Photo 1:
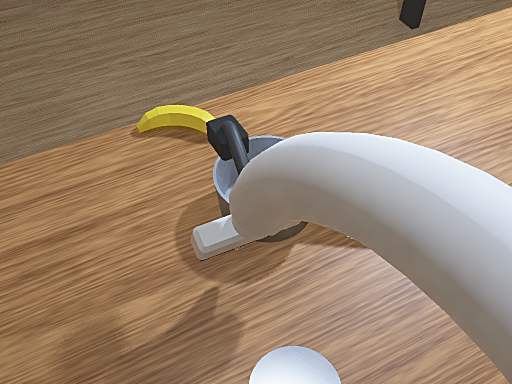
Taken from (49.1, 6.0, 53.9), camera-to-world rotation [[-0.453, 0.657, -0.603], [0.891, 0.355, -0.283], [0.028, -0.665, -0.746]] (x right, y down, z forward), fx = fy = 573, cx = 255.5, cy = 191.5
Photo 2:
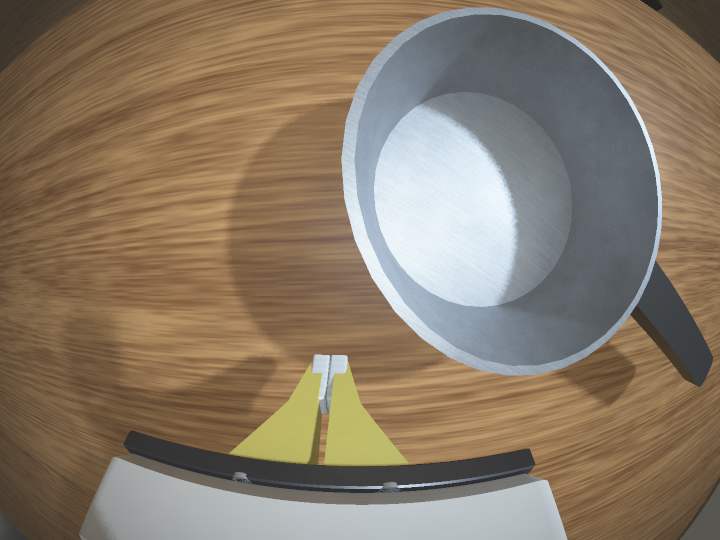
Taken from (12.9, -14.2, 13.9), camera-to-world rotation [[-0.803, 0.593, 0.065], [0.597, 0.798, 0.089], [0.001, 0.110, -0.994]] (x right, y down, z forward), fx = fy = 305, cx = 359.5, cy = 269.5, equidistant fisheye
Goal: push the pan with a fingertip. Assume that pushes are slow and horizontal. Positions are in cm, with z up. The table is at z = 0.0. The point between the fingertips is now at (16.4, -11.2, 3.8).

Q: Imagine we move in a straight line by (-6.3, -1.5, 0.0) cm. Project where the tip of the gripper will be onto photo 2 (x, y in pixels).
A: (450, 223)

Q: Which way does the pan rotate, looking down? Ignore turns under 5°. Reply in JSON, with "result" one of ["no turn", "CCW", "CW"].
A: {"result": "CW"}
